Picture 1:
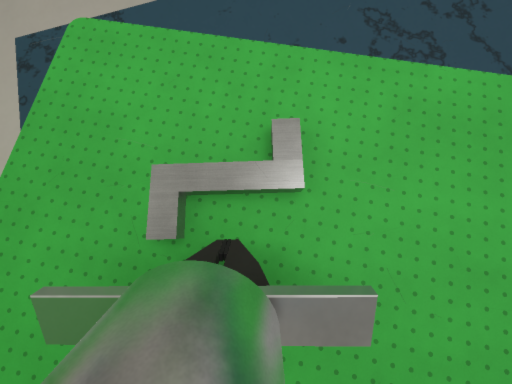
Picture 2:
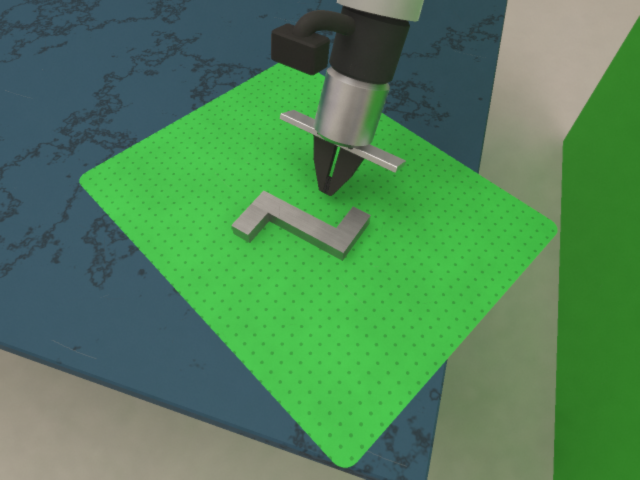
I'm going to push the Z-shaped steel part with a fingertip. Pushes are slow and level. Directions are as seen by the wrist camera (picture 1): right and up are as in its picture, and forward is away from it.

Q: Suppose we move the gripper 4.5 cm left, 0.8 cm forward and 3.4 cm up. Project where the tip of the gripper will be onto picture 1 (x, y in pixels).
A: [166, 191]

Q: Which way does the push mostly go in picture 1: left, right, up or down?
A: left

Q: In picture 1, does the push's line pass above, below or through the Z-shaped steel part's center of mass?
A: Below it

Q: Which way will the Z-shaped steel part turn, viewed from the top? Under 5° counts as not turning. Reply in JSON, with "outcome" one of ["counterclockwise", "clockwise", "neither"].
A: {"outcome": "clockwise"}

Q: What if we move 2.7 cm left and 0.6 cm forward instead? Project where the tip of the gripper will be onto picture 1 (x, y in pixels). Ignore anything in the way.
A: [191, 240]

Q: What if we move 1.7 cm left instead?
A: [203, 242]

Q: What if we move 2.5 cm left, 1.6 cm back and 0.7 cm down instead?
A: [183, 260]

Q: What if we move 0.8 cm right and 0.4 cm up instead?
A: [239, 237]
